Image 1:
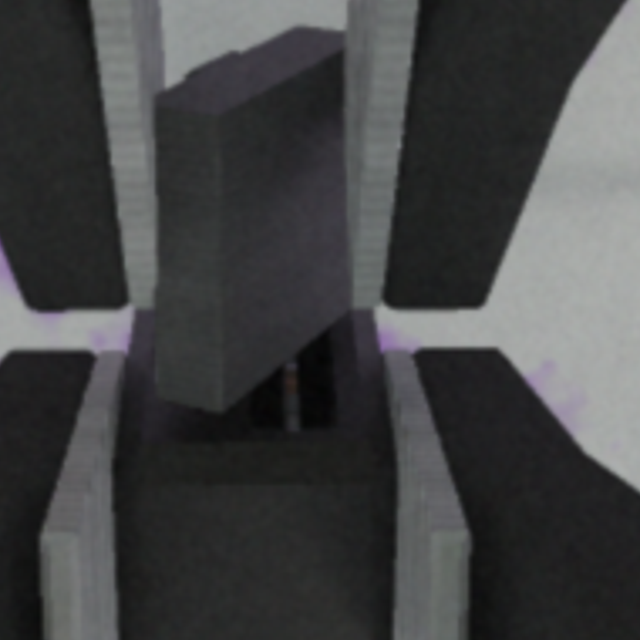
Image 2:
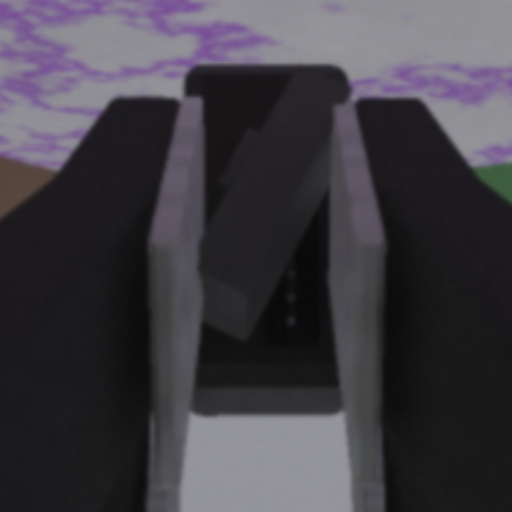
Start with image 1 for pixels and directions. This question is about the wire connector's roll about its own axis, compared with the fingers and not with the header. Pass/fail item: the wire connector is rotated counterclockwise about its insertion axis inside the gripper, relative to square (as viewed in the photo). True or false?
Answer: False
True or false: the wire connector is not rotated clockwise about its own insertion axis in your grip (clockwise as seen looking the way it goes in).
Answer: False
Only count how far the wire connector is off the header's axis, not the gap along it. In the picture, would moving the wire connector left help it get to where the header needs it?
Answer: No
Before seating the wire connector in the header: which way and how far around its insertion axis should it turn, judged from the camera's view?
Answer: counterclockwise 27°
